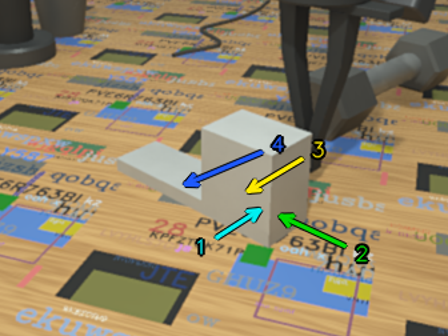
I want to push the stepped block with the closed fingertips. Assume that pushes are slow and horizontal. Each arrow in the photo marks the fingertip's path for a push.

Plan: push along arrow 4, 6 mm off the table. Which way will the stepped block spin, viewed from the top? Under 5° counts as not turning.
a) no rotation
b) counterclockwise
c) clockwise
b
